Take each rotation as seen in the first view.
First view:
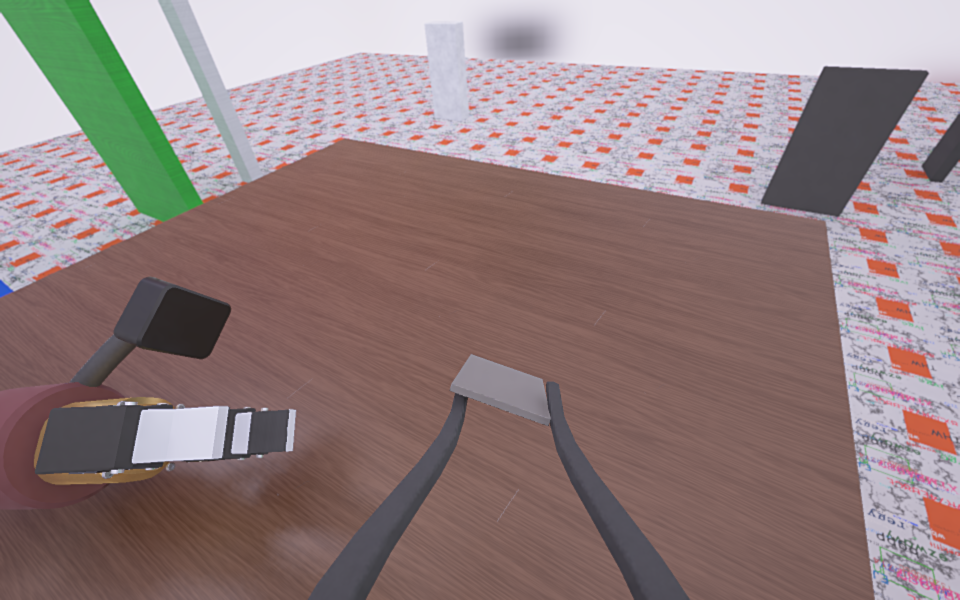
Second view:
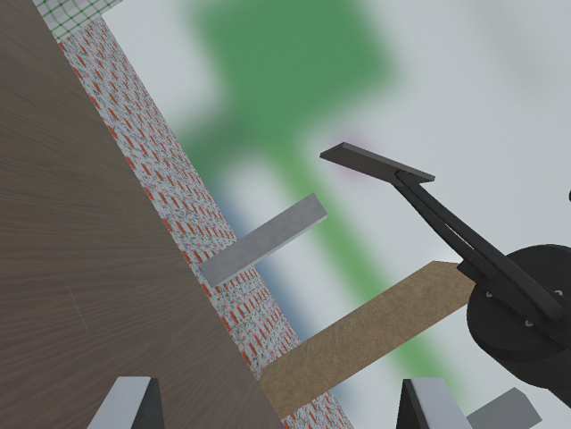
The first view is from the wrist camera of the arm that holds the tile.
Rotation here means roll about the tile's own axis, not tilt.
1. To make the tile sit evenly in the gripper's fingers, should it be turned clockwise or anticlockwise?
Anticlockwise
